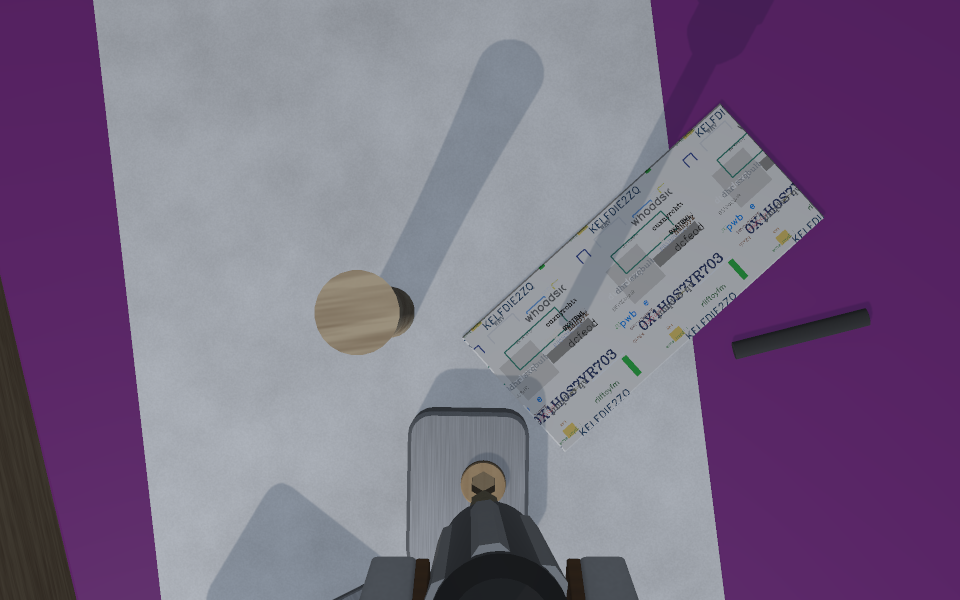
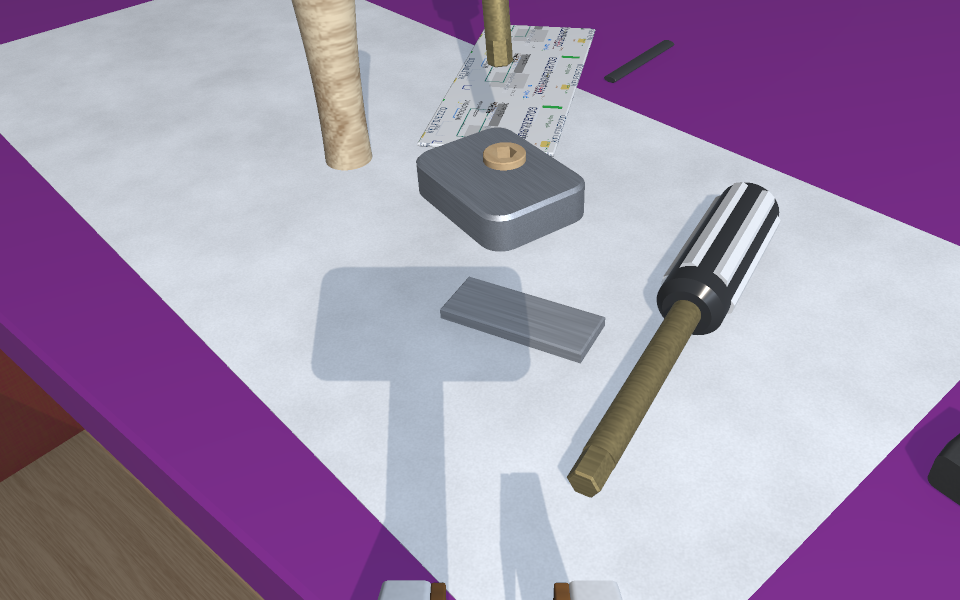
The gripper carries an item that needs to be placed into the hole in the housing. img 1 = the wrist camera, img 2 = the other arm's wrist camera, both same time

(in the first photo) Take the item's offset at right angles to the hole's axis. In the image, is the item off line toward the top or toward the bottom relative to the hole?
Toward the top
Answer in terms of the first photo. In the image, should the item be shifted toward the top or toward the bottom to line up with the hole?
Toward the bottom
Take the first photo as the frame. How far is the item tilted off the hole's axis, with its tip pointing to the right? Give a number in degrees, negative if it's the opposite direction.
-1
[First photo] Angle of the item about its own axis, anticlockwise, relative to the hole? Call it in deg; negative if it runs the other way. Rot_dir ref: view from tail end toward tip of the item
1
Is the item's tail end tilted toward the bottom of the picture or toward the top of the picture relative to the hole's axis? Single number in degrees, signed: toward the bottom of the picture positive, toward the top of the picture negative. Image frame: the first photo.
-6
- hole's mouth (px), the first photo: (483, 484)
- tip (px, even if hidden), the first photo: (484, 504)
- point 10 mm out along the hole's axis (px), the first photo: (483, 490)
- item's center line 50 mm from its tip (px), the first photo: (487, 528)
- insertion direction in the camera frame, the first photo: [0.01, 0.01, 1.00]
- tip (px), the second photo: (500, 63)
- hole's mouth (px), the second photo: (504, 152)
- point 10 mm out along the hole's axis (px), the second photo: (503, 129)
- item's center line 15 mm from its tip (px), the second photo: (497, 22)
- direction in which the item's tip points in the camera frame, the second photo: [0.09, 0.83, 0.54]
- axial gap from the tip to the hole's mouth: 36.3 mm
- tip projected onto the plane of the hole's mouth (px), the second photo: (503, 150)
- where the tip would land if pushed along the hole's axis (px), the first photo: (484, 480)
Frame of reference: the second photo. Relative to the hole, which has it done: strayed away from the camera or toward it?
away
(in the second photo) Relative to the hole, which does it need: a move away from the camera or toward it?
toward
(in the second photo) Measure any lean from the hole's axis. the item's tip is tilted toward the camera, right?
yes
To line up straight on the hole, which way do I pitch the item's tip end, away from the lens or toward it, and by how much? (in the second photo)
Away from the lens, 6°
